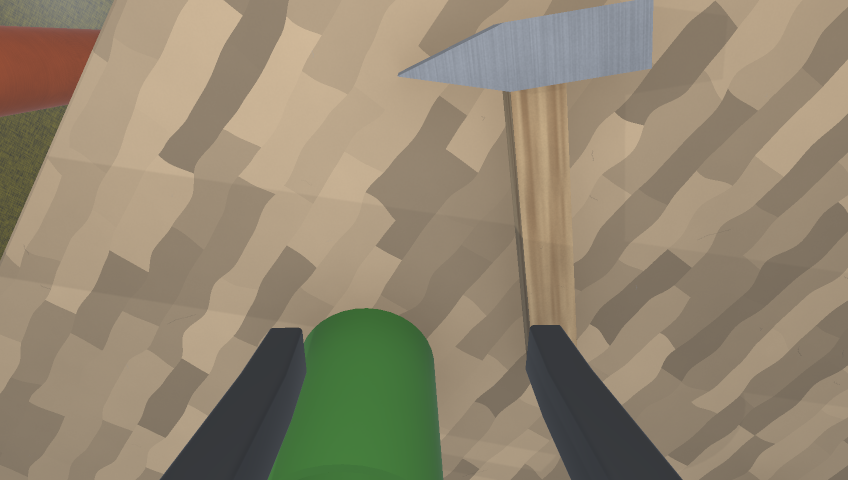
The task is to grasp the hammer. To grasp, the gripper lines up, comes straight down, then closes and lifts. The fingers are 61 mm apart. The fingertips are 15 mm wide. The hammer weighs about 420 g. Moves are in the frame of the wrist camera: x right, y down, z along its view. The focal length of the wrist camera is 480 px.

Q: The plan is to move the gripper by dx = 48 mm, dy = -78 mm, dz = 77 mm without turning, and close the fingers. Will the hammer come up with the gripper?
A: Yes.
